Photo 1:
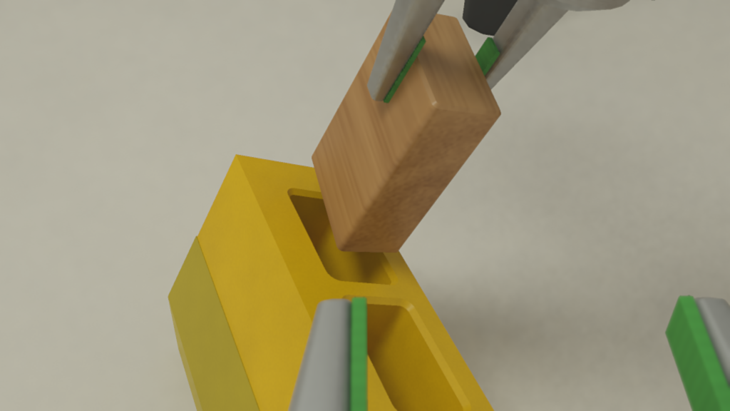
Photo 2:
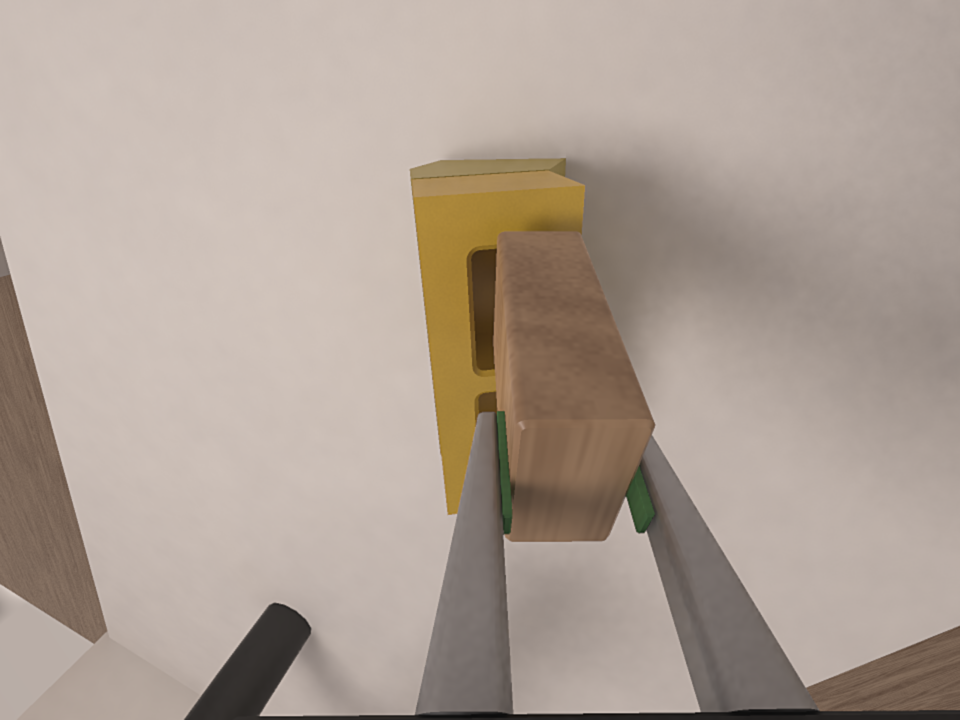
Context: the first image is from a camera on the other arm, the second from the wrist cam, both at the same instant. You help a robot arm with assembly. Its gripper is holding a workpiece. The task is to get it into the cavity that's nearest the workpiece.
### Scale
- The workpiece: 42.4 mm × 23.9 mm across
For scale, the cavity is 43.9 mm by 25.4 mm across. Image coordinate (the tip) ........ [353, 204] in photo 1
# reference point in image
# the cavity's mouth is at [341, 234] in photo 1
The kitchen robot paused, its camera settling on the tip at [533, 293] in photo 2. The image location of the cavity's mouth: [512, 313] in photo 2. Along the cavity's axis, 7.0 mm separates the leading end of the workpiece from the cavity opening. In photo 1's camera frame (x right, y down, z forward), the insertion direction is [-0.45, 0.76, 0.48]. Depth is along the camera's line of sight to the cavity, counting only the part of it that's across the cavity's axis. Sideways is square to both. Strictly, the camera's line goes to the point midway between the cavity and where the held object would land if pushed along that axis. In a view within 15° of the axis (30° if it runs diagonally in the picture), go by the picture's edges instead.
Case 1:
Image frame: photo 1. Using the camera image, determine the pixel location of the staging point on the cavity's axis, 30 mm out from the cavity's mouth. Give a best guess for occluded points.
[380, 167]
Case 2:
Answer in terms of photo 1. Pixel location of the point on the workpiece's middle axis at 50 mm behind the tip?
[416, 106]
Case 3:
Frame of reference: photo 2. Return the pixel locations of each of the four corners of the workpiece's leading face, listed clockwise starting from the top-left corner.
[500, 233], [578, 233], [559, 342], [496, 342]
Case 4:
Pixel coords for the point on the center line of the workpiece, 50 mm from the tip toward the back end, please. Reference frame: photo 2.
[555, 413]
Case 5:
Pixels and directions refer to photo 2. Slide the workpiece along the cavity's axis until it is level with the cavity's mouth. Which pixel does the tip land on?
[527, 285]
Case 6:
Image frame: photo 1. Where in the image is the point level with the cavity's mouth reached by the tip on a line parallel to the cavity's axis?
[344, 218]
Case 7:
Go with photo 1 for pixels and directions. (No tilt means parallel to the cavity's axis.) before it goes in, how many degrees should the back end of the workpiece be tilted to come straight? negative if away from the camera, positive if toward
-15.0°
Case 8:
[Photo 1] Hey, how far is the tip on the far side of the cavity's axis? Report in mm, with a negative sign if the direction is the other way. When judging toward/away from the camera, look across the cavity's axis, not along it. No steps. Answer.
10.6
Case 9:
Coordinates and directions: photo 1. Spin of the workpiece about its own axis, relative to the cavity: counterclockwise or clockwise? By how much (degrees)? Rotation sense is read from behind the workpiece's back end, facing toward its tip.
clockwise, 1.7 deg
